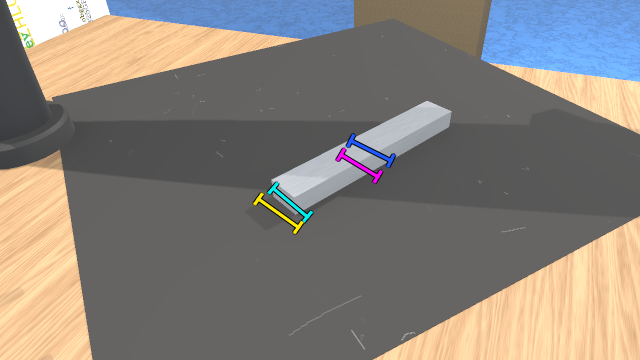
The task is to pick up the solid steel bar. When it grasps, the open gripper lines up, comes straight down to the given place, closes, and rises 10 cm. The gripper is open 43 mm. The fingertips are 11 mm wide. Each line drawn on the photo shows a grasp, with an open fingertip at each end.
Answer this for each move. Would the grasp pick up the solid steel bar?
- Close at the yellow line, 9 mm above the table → No
